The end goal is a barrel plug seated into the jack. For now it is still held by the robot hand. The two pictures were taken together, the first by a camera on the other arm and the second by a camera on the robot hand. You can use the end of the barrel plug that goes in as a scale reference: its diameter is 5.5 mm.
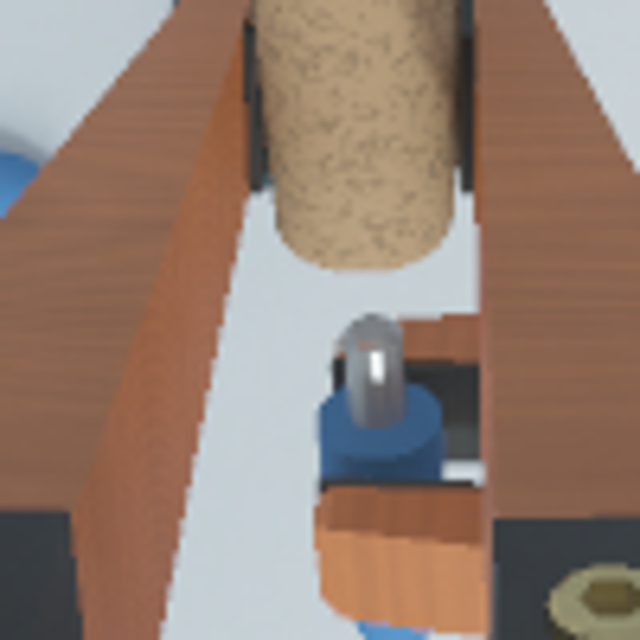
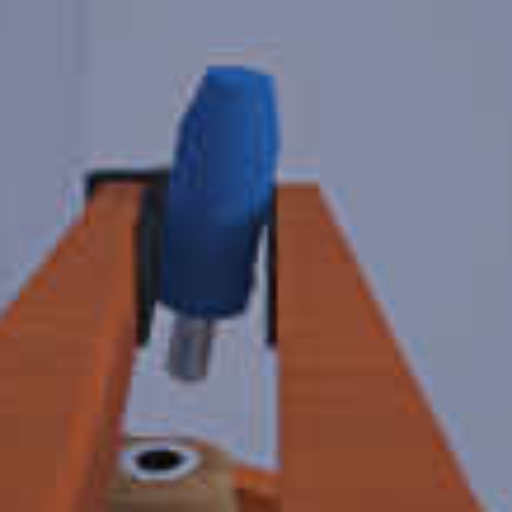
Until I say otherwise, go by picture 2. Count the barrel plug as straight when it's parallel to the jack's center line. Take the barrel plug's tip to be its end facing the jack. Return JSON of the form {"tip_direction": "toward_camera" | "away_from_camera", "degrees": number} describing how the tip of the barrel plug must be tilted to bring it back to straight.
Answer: {"tip_direction": "toward_camera", "degrees": 3}
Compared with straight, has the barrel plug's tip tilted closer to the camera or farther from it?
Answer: Farther from the camera.
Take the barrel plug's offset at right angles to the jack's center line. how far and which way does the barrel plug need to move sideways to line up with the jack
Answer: 3.6 mm left
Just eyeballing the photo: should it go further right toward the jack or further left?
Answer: It should go further left.
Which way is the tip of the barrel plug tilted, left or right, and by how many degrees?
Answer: Left, 10 degrees
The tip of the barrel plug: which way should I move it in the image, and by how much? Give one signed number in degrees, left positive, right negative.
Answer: -10°
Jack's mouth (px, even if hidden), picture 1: (374, 208)
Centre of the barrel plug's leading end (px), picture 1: (371, 326)
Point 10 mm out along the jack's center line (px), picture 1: (379, 285)
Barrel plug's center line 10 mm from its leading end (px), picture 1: (378, 409)
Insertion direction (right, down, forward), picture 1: [-0.02, -0.81, -0.59]
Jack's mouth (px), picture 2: (159, 460)
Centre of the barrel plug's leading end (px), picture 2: (185, 376)
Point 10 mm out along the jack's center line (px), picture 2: (156, 390)
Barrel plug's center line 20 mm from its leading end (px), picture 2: (212, 230)
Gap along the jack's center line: 11.8 mm
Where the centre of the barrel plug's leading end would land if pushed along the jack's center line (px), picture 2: (187, 459)
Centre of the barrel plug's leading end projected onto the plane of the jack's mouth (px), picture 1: (365, 237)
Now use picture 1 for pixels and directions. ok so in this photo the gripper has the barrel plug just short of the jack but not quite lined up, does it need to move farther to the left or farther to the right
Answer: farther to the right
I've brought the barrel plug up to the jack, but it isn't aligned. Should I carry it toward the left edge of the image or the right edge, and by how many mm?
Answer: The right edge, 1.0 mm
